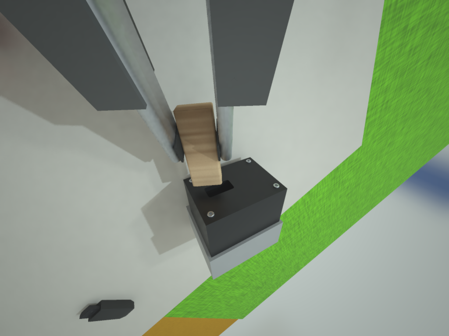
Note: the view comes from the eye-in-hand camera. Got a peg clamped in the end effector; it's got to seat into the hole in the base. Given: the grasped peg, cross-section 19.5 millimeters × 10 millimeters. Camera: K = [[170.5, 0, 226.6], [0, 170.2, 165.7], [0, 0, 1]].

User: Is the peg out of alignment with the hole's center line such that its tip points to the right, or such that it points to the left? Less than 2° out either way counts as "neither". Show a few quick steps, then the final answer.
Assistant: Tip at [207, 181]
50 mm back along its center line: [193, 108]
If it were straight, that would be at [198, 108]
The difference has a component of 4.7 px to the left
At about 1.97 px/mm, that's 4.7 / 1.97 = 2.4 mm
Its rear end leans asin(2.4 / 50) = 3° that way, so its tip points to the right
=> right
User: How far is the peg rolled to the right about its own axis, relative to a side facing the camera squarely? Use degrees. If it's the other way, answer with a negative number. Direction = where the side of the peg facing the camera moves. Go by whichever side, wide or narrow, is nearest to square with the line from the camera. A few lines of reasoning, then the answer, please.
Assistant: Across its tip, its midline runs from [194, 182] to [221, 180]
Square to the camera, that would run from [194, 183] to [221, 178]
So it's rolled about 11° to the left
=> -11
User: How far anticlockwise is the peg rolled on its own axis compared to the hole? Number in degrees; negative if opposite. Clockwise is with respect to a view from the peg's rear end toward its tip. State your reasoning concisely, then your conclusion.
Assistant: Across its tip, its midline runs from [194, 182] to [221, 180]
Matched to the hole, that would run from [195, 186] to [219, 176]
So it's rolled about 26° clockwise
=> -26
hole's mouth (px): [219, 188]
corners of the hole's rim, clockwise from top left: [203, 188], [228, 179], [234, 187], [209, 197]
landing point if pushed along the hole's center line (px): [208, 188]
